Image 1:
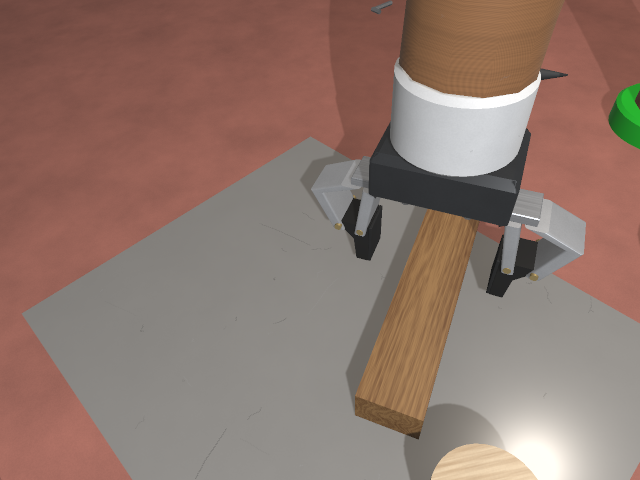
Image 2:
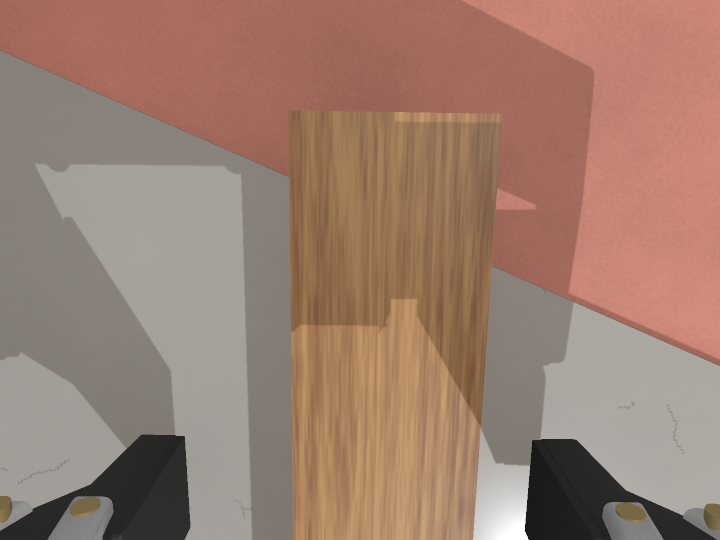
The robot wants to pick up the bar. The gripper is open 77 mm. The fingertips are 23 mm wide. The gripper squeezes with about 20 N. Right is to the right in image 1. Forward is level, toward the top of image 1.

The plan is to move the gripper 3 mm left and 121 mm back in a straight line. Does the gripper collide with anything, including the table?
Yes
